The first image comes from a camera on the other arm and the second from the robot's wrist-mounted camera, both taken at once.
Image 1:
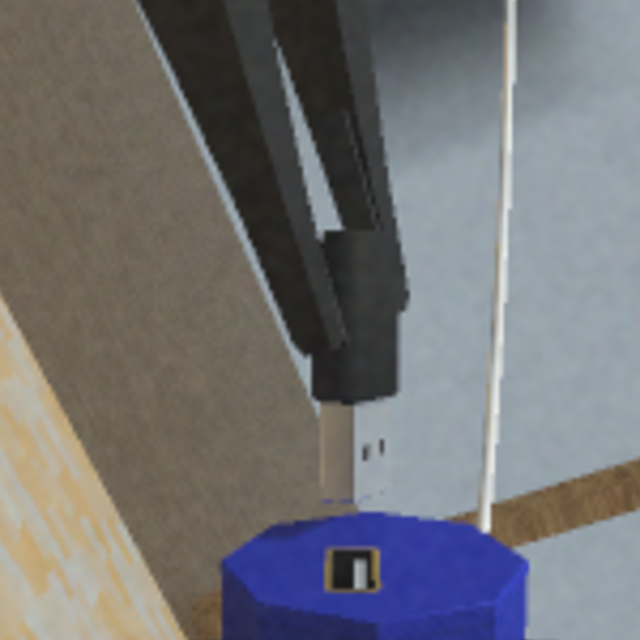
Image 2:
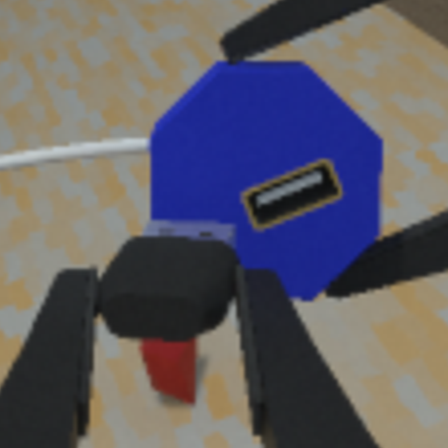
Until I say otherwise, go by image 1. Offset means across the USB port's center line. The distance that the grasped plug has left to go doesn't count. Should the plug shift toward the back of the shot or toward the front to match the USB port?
Toward the front
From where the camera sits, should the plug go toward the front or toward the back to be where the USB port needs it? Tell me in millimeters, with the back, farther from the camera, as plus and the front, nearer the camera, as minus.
-15.0 mm
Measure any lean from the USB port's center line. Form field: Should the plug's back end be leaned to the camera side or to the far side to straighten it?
The back end should be leaned 8° to the camera side.
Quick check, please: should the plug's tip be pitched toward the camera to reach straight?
No
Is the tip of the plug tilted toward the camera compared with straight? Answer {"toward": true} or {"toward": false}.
{"toward": true}
